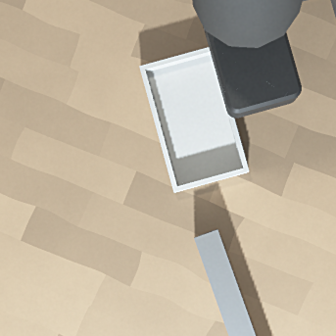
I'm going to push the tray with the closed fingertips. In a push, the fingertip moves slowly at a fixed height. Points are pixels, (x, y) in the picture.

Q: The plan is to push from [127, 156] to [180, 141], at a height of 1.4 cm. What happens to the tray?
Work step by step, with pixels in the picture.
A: In the picture, it goes mostly right.
The center of mass is at [194, 120].
The push's line passes below the center of mass.
Pushing right, below the center of mass, turns it counterclockwise.
Answer: It slides, and turns counterclockwise by about 10° (seen from above).
